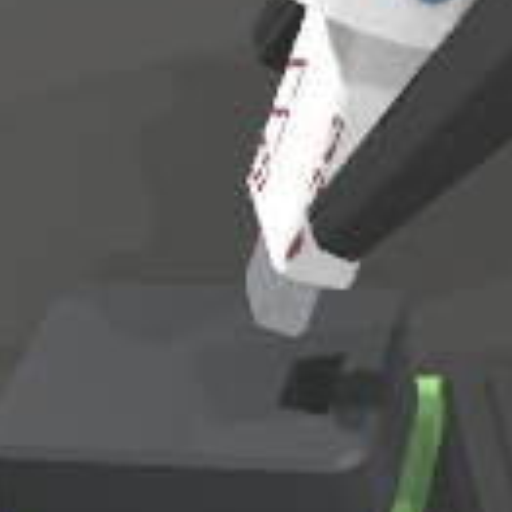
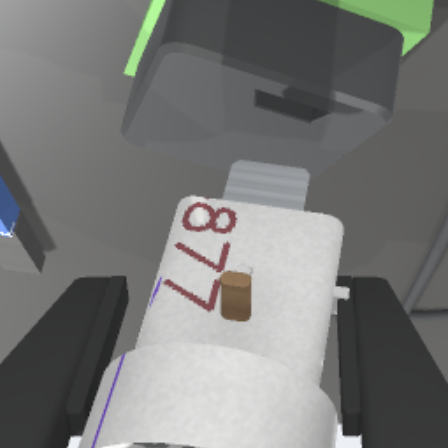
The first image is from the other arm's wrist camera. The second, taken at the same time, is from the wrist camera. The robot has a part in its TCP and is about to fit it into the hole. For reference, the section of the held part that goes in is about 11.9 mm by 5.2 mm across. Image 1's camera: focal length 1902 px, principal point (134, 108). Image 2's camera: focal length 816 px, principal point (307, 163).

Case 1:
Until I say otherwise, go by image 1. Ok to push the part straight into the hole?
Not yet. Swing the part's back end 24° to the left, pivoting on its tip. Turn it 21° clockwise, as seen from its back end. Shift the part 3.6 mm to the right and 0.8 mm toward the viewer. Then slide it straight in.
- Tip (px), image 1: (270, 309)
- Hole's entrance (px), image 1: (311, 382)
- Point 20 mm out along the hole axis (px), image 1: (291, 229)
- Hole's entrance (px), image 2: (289, 108)
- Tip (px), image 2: (272, 174)
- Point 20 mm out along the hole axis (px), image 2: (265, 231)
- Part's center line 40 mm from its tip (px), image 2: (218, 410)
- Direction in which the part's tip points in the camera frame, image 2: [0.13, -0.70, 0.70]
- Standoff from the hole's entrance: 9.8 mm
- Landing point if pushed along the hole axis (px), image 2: (283, 116)
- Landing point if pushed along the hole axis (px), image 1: (280, 382)
